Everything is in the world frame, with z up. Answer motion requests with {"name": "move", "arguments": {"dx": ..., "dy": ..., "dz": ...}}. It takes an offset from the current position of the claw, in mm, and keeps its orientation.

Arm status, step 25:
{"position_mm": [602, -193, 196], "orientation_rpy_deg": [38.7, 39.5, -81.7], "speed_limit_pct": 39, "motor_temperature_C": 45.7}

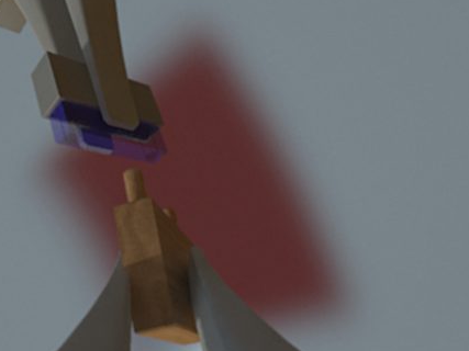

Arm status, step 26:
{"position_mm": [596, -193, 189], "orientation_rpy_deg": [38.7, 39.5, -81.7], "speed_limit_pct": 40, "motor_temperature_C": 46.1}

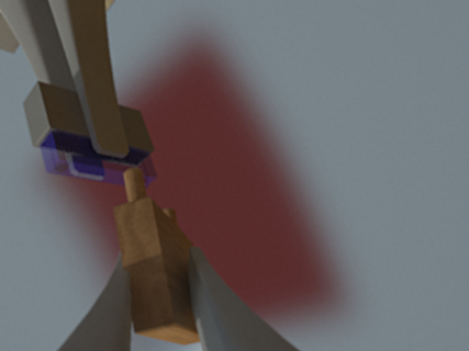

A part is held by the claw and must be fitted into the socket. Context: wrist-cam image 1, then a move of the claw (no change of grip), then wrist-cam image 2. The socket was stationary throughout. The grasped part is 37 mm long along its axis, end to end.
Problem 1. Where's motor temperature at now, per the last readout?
46.1 C
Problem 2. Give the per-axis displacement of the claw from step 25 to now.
[-6, 0, -7]
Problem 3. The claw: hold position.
{"name": "move", "arguments": {"dx": 0, "dy": 0, "dz": 0}}
